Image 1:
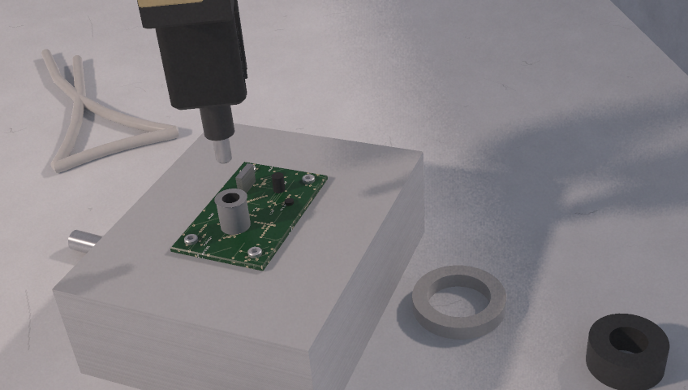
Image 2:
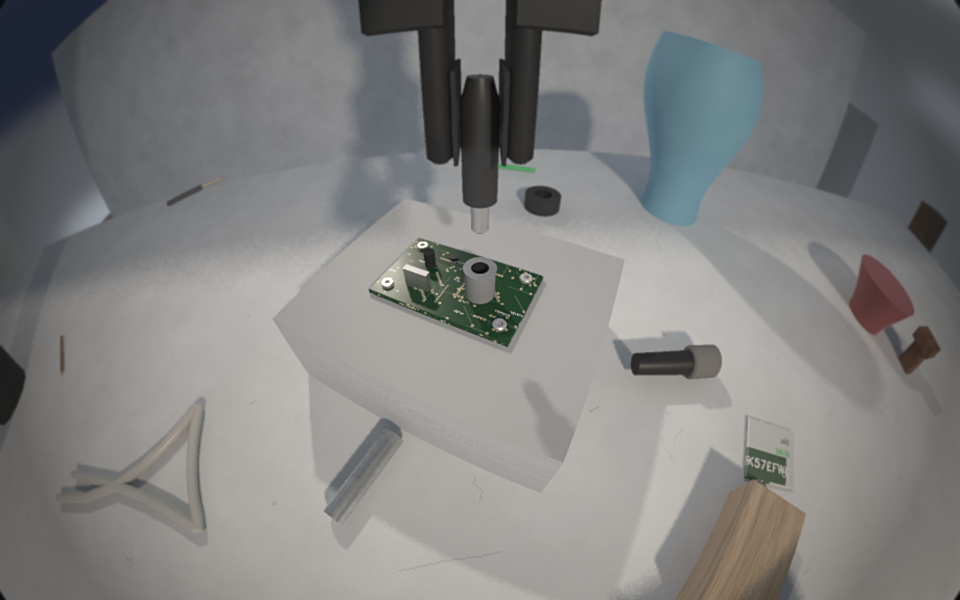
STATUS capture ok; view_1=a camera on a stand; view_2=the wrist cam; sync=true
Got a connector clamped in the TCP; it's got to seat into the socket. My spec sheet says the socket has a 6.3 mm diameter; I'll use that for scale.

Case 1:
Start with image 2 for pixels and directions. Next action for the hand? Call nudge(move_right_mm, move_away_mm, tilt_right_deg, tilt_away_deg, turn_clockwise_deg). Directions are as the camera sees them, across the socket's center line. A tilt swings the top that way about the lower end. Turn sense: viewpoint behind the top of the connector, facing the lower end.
nudge(0.0, 0.0, 0, 0, 0)
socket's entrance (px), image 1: [230, 198]
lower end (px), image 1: [224, 160]
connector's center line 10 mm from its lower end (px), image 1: [219, 135]
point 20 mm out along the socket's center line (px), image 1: [222, 149]
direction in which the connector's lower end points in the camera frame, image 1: [0.07, 0.81, 0.58]
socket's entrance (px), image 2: [480, 268]
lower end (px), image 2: [480, 230]
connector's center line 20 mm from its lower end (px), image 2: [480, 171]
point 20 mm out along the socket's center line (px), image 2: [480, 218]
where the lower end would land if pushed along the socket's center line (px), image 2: [480, 268]
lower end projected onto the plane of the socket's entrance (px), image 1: [230, 198]
